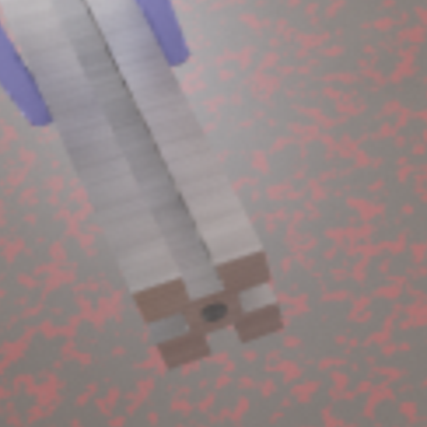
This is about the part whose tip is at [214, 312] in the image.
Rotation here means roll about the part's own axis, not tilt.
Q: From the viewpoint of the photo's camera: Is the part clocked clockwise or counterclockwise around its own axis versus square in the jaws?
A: Clockwise
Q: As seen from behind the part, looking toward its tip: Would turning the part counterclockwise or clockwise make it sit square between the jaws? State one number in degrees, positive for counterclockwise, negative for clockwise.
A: -6
